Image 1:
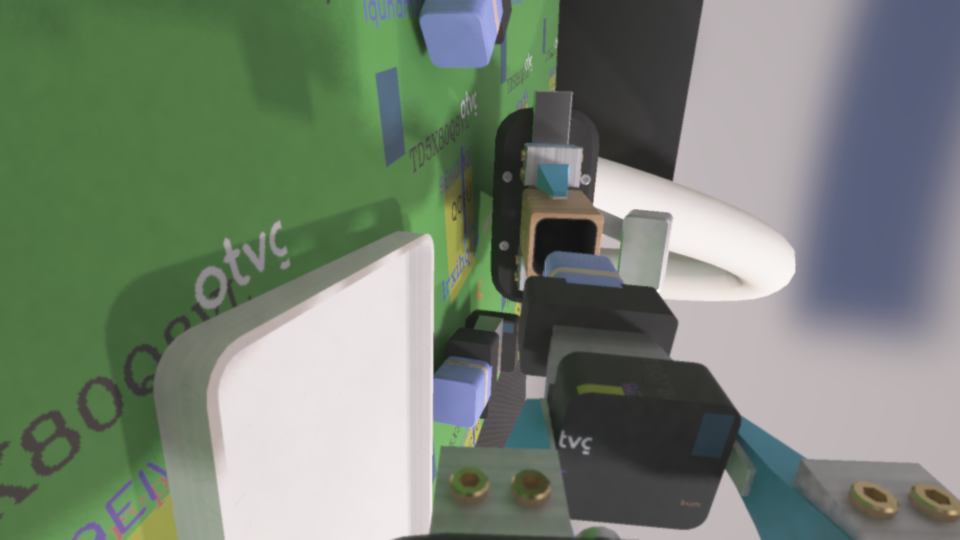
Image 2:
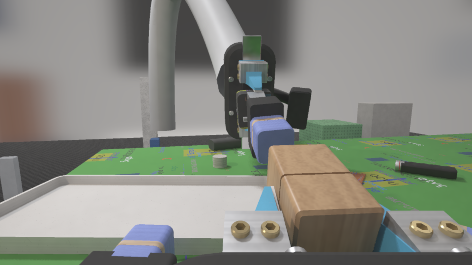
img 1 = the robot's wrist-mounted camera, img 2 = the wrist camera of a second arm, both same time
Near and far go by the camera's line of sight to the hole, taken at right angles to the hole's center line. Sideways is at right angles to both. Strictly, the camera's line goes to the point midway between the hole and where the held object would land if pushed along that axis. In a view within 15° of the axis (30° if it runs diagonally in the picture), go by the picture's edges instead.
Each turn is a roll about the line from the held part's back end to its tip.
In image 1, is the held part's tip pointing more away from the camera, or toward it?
away

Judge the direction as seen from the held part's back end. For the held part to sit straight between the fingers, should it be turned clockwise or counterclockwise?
counterclockwise
